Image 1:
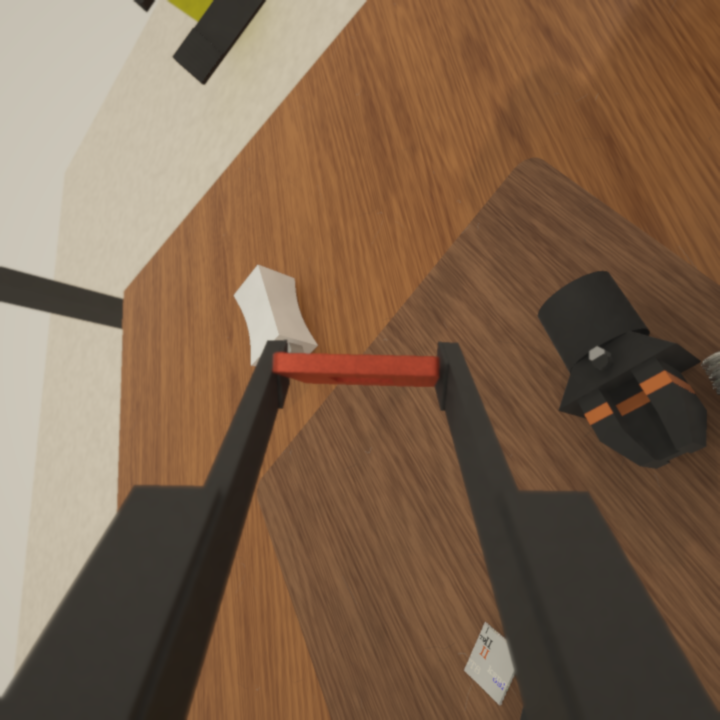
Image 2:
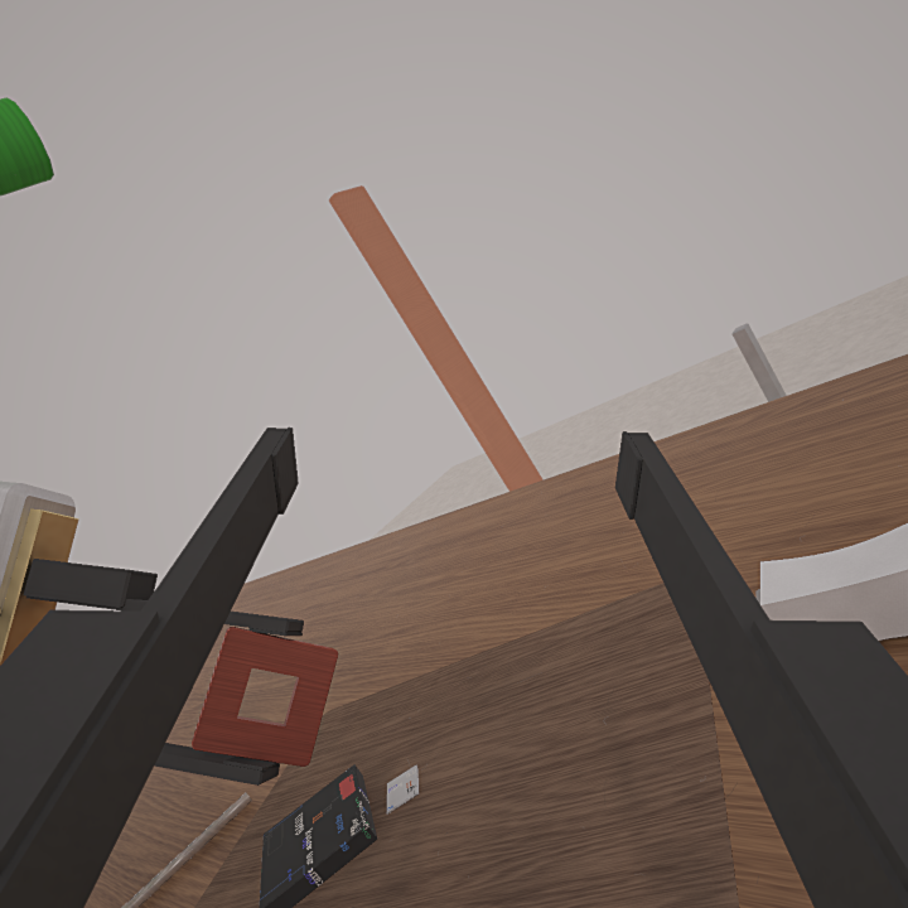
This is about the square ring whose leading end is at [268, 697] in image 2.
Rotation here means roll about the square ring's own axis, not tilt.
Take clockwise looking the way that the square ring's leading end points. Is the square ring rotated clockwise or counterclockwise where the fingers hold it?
counterclockwise

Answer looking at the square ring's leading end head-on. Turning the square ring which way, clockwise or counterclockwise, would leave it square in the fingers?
counterclockwise

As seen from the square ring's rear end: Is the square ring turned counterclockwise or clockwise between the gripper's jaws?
counterclockwise

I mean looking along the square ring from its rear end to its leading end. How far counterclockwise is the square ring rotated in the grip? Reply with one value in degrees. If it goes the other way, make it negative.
+6
